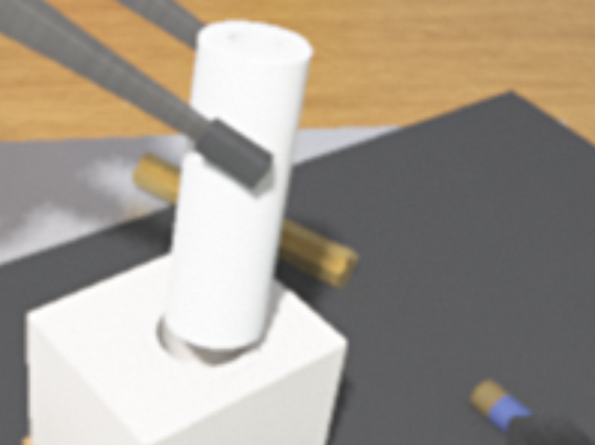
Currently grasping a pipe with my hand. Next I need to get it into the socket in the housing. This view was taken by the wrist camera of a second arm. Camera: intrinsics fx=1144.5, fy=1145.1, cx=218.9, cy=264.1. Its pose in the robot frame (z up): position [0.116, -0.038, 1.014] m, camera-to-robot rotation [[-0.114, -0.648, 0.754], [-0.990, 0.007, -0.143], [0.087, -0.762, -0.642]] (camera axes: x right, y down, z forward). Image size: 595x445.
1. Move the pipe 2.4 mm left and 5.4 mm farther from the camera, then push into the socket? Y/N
No. Swing the pipe's top 11° closer to the camera, pivoting on its tip. Then make that move, and push it straight in.

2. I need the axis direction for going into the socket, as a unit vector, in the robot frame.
[0.00, 0.00, -1.00]

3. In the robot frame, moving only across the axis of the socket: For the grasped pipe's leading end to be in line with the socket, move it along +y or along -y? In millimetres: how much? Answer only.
+y, 1.4 mm

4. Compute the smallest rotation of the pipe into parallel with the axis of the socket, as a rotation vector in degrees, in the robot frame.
[-4, -10, 0]

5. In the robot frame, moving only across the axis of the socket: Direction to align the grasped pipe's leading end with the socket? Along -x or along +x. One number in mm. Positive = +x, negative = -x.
+5.8
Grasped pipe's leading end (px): (214, 319)
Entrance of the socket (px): (203, 332)
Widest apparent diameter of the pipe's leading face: 98 px
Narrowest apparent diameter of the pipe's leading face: 52 px
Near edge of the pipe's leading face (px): (211, 346)
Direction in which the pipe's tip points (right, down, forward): [-0.13, 0.86, 0.49]
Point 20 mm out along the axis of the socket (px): (209, 277)
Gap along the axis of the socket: 10.3 mm
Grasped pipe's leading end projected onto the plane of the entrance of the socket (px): (211, 347)
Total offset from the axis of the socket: 5.9 mm
